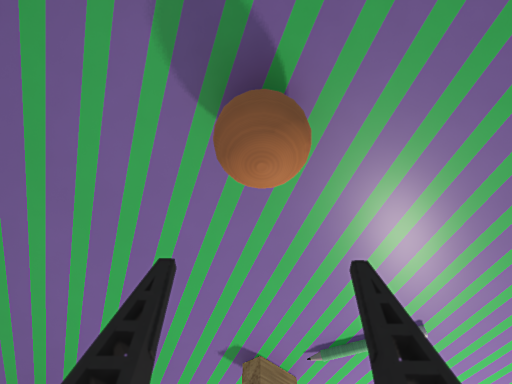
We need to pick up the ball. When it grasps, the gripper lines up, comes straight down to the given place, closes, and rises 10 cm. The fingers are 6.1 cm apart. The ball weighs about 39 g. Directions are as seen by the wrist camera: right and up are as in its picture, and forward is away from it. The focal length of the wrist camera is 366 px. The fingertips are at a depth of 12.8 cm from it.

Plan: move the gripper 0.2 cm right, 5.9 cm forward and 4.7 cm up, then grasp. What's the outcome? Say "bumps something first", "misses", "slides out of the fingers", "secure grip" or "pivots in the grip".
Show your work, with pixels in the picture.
Open fingertips: (204, 148) and (323, 148)
Their height above the table: 2.8 cm
Way in: clear.
The fingers overlap it by 2.2 cm from their tips.
Width at the pads: 4.8 cm
Once gripped, the pads press on it about 15° from head-on.
Weight: about 39 g
Center of mass: (262, 139), 0.4 cm horizontally from the middle of where it's gripped
The pads can hold that.
Answer: secure grip

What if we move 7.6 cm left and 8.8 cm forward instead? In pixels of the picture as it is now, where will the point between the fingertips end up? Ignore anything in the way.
(130, 234)

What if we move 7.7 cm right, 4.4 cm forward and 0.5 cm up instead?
(425, 234)
